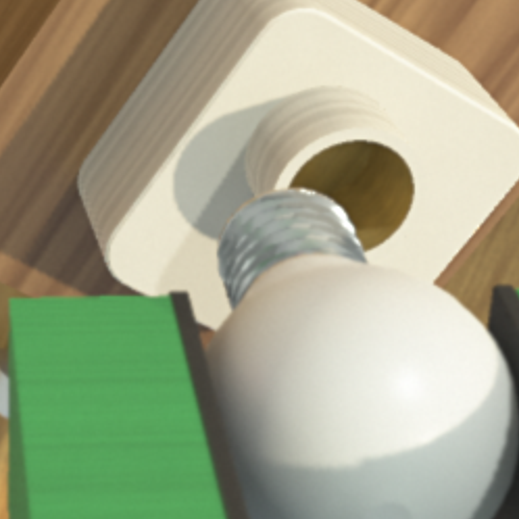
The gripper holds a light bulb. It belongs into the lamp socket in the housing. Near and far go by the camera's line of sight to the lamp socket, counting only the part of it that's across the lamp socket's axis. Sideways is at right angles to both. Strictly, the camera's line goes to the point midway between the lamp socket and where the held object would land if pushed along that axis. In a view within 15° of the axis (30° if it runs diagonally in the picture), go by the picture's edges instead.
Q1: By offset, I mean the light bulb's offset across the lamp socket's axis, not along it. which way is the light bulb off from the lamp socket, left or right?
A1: left
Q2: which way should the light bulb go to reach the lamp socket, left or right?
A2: right
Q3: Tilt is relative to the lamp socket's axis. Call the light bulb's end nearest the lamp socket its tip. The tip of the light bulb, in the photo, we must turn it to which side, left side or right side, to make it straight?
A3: left
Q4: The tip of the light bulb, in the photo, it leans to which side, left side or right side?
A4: right
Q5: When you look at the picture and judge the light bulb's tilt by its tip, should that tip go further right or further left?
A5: The tip should go further left.
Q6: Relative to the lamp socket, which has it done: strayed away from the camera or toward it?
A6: toward
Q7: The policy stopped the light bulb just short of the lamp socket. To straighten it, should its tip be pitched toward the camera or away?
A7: Its tip should be pitched toward the camera.
